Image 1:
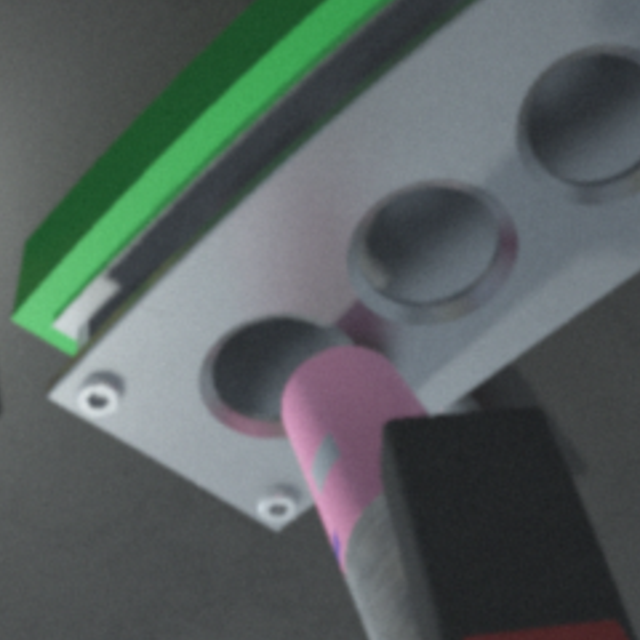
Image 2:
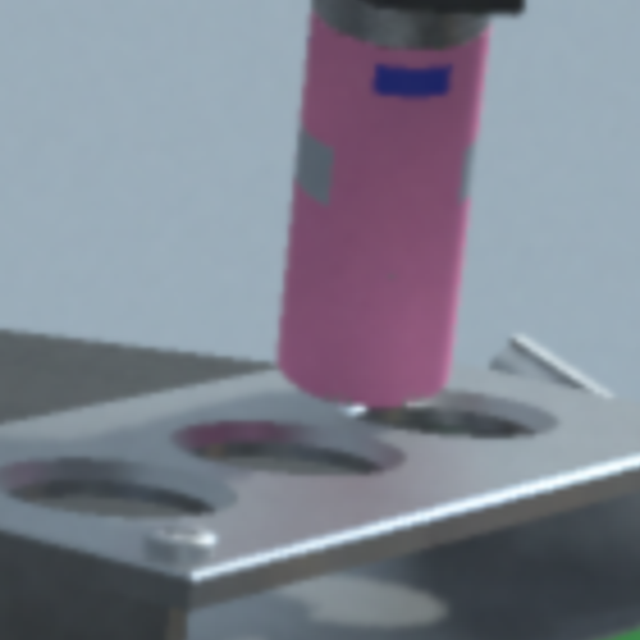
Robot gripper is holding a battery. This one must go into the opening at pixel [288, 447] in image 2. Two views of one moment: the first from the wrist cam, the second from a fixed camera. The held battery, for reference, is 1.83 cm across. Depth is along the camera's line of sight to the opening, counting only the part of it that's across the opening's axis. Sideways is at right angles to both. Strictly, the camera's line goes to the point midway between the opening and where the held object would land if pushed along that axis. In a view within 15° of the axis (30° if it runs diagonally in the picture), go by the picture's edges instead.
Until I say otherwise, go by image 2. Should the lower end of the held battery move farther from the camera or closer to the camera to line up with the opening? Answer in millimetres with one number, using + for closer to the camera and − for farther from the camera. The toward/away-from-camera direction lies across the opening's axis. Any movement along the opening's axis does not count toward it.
25
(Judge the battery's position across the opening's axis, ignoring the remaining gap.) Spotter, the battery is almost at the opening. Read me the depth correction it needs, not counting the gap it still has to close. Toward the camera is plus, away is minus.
+25 mm
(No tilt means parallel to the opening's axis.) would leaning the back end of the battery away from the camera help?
yes
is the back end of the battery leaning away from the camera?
no
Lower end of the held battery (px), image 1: (343, 403)
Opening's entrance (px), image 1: (433, 255)
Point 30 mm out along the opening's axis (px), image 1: (495, 396)
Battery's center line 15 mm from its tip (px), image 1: (368, 447)
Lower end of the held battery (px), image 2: (362, 367)
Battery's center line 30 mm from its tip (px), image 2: (390, 110)
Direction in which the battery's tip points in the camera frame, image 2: [-0.09, 0.89, 0.45]
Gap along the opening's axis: 4 mm
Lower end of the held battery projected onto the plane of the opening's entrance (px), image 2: (359, 403)
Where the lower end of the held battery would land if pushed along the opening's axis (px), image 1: (339, 387)
